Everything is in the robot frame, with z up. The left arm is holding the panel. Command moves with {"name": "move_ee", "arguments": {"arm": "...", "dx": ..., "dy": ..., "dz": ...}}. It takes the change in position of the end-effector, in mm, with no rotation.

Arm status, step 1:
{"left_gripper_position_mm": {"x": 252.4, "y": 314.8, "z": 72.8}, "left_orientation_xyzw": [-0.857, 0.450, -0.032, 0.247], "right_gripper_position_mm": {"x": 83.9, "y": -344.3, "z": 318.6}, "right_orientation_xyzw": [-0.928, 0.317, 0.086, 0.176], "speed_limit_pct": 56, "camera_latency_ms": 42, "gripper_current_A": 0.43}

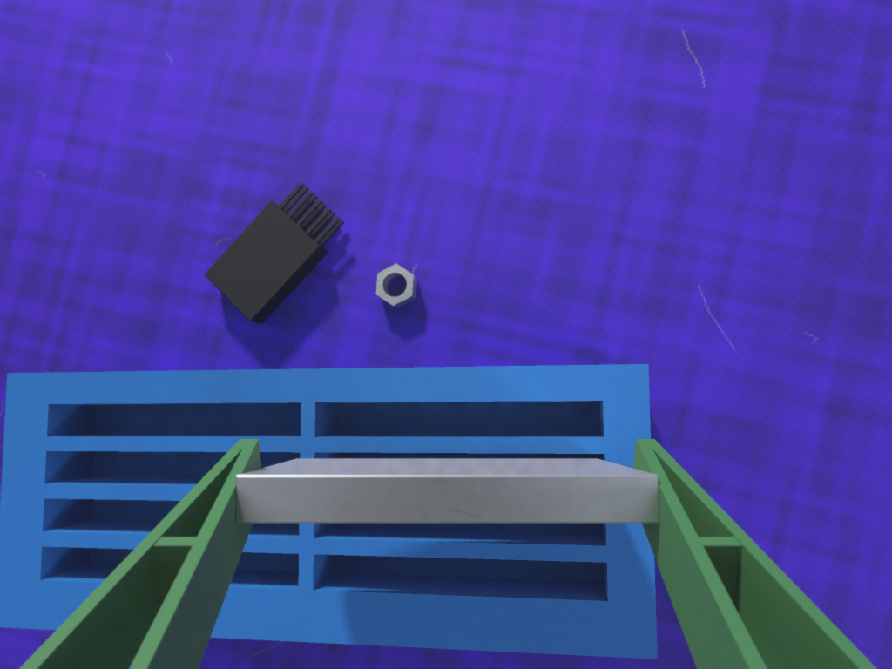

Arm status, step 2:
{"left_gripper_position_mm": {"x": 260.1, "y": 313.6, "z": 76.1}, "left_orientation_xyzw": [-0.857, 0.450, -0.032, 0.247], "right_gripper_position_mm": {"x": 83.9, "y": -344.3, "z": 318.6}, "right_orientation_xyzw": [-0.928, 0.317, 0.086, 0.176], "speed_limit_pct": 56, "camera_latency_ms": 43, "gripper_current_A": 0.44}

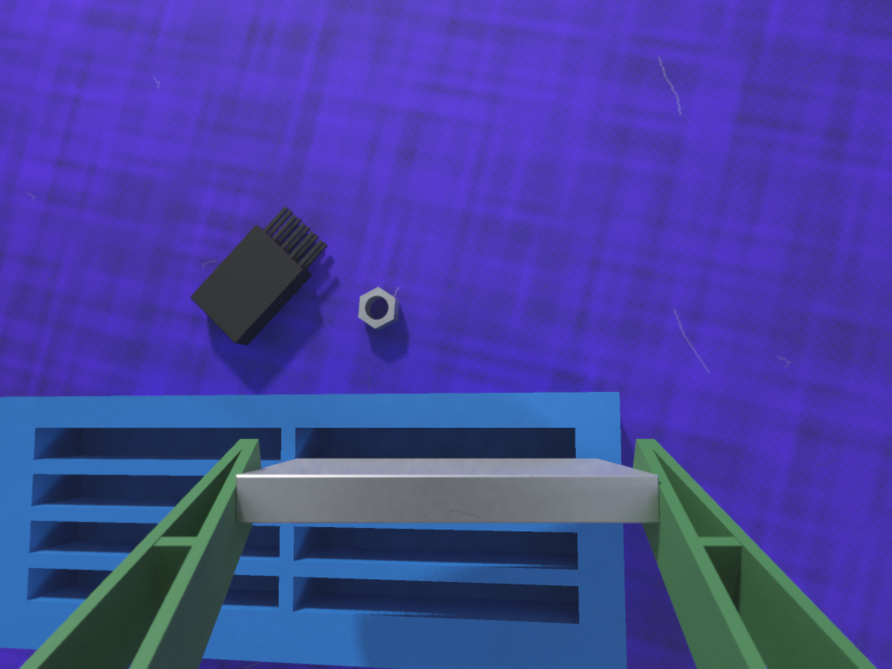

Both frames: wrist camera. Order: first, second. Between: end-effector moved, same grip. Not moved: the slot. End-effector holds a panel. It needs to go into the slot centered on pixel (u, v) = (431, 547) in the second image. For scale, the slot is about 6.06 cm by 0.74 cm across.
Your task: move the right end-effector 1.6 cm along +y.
{"name": "move_ee", "arguments": {"arm": "right", "dx": 0.0, "dy": 16.0, "dz": 0.0}}
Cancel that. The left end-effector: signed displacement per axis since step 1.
{"x": 7.7, "y": -1.2, "z": 3.3}
